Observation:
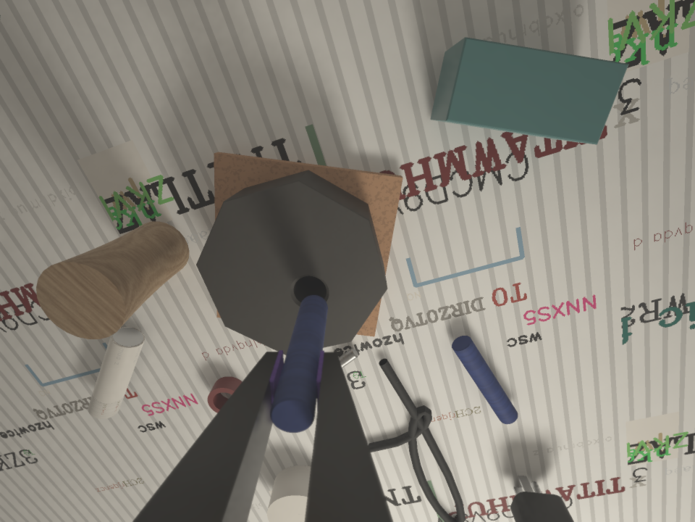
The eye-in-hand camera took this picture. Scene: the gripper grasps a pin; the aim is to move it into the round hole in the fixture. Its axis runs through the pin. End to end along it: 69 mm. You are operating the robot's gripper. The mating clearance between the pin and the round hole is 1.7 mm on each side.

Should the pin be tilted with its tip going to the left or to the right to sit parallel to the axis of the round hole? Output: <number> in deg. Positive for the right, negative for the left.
1
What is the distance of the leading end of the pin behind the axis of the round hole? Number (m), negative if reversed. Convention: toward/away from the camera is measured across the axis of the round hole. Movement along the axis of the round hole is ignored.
0.0025
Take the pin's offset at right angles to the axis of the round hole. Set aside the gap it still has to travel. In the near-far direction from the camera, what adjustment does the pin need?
Move it nearer the camera.
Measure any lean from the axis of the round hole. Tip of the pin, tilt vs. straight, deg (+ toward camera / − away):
-3°
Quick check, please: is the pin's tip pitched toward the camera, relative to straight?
No
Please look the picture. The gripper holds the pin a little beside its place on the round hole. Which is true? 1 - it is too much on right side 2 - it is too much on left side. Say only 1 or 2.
1
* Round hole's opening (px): (309, 292)
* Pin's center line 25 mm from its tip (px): (308, 335)
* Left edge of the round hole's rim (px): (293, 288)
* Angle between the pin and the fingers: 0°
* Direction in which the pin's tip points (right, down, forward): [0.00, -0.33, 0.94]
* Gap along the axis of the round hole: 0.0081 m
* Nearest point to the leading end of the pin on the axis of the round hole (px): (307, 300)
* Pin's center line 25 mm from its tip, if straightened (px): (306, 338)
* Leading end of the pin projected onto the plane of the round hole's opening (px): (316, 298)
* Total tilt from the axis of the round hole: 3°
